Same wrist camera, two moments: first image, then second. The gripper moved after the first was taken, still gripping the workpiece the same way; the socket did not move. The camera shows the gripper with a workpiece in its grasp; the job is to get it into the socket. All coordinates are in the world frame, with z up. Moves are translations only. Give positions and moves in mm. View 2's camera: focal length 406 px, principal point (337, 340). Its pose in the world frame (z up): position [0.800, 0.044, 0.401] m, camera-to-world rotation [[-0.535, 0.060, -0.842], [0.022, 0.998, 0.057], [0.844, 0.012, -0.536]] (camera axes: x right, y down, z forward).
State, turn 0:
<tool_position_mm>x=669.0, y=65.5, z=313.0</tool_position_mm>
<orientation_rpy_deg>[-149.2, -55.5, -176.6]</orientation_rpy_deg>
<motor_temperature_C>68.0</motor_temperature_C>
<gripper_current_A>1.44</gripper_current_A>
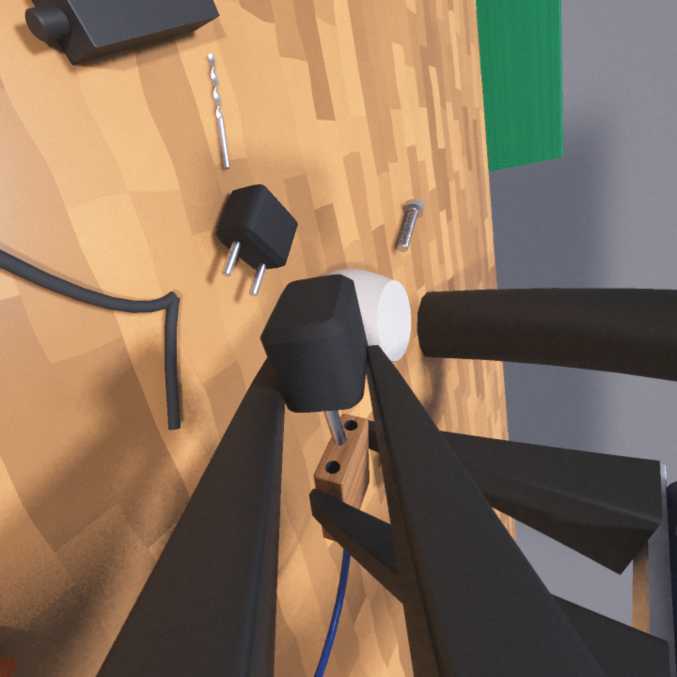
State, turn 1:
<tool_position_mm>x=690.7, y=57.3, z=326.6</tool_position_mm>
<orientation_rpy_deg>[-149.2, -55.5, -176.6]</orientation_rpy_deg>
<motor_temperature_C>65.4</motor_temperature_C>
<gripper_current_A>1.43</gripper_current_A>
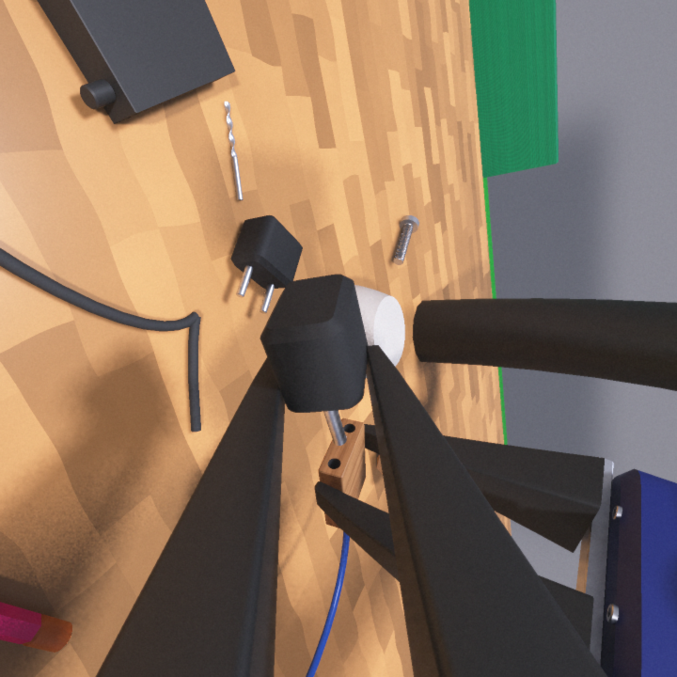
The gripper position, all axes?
x=690.7, y=57.3, z=326.6
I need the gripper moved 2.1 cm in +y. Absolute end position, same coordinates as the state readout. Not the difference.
x=690.7, y=78.3, z=326.6
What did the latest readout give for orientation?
[-149.2, -55.5, -176.6]
